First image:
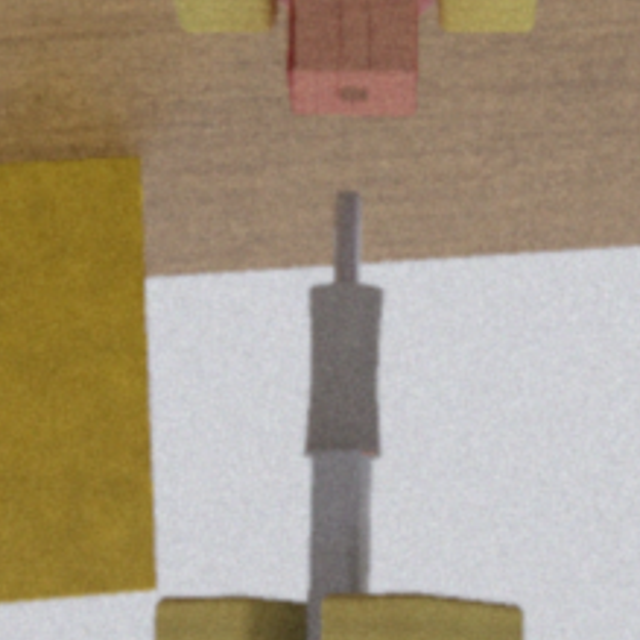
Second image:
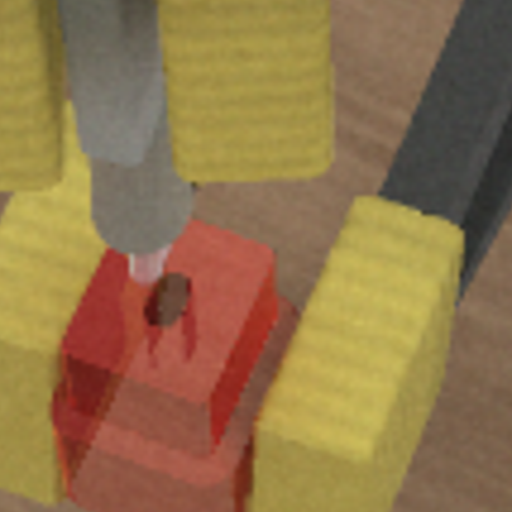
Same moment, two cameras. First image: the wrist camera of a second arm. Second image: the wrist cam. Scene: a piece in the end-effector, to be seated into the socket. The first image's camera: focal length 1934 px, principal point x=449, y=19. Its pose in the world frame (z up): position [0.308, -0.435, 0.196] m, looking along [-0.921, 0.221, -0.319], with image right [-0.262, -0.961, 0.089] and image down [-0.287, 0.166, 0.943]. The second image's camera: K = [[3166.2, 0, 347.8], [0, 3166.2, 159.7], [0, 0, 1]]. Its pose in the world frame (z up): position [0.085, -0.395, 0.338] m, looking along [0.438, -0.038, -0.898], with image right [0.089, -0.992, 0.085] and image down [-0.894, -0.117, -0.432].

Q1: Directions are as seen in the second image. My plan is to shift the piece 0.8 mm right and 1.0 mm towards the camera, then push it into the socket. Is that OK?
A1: Not yet. That move goes the wrong way. Turn the piece 7 degrees clockwise, as seen from its back end. Move the piece 0.8 mm right and 1.0 mm away from the camera. Then slide it straight in.

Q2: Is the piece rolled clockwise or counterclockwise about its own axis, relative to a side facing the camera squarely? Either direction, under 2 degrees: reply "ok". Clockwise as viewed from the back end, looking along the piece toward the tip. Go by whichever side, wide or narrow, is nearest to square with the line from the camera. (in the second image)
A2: Clockwise
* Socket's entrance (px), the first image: x=353, y=94
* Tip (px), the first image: x=348, y=195
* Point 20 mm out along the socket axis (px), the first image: x=347, y=341
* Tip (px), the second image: x=149, y=259
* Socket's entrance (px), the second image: x=168, y=299
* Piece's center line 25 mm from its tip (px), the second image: x=123, y=58
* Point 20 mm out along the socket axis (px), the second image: x=151, y=151
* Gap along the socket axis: 8.1 mm
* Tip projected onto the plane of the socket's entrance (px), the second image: x=156, y=315
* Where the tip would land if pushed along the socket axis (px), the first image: x=350, y=99

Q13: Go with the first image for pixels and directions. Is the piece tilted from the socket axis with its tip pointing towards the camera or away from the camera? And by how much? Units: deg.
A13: 0 degrees
